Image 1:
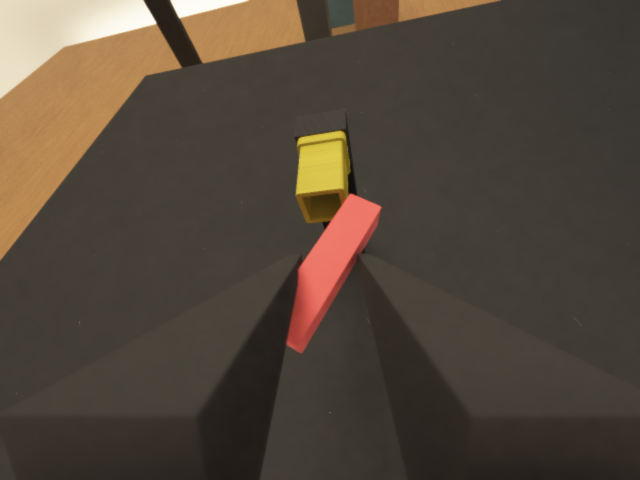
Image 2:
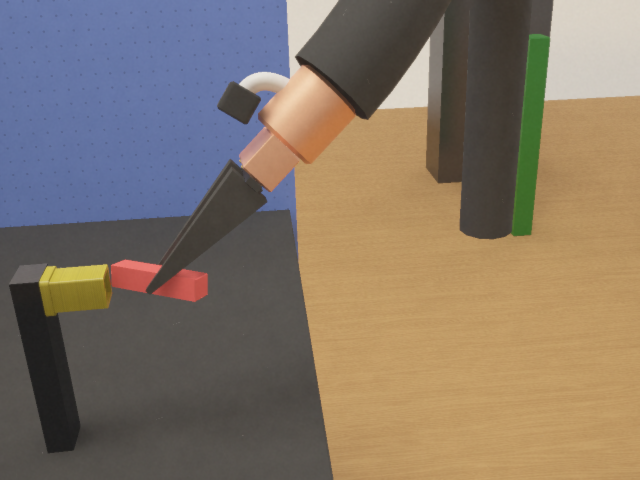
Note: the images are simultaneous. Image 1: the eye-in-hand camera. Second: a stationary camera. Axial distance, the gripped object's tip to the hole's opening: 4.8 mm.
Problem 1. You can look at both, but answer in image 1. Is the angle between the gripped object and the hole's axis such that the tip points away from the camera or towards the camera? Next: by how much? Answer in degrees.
4° towards
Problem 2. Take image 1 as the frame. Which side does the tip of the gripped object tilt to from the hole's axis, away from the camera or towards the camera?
Towards
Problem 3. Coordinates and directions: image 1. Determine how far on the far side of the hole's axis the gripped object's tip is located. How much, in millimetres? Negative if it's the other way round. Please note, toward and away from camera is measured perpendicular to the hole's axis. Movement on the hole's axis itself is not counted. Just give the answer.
-3
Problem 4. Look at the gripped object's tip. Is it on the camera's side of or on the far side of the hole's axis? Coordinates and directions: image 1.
Camera's side
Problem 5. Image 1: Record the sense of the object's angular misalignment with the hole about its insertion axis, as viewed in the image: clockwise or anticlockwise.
clockwise
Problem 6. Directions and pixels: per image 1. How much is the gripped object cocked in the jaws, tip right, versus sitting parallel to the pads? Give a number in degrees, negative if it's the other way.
+31
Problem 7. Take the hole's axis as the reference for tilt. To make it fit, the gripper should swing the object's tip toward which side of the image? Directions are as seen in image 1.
Left
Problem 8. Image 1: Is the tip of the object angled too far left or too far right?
Too far right
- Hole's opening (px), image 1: [323, 207]
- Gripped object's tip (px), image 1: [364, 209]
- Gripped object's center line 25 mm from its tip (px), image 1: [342, 244]
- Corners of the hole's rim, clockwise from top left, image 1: [301, 197], [338, 192], [343, 216], [310, 219]
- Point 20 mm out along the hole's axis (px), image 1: [322, 236]
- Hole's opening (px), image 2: [107, 286]
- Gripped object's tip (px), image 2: [117, 272]
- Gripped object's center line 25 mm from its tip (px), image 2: [143, 277]
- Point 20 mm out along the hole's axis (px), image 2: [133, 283]
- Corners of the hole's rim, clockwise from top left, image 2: [107, 268], [111, 291], [107, 303], [103, 280]
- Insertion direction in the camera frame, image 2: [-0.99, 0.08, -0.11]
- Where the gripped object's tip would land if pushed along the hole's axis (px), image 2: [111, 273]
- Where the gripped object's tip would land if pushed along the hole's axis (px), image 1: [364, 202]
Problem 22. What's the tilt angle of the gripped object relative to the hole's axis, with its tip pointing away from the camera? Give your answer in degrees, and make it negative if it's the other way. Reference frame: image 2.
+28
